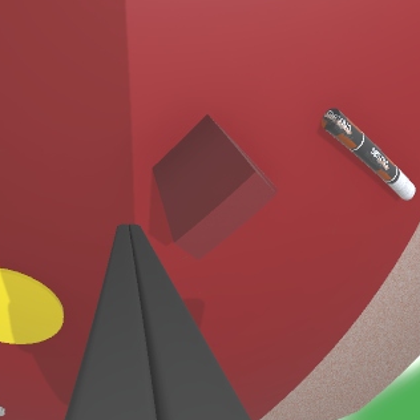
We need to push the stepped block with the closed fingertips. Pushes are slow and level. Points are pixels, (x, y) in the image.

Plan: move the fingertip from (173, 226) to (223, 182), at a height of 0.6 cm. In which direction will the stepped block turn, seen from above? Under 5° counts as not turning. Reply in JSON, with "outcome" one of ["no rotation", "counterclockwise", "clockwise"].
{"outcome": "counterclockwise"}
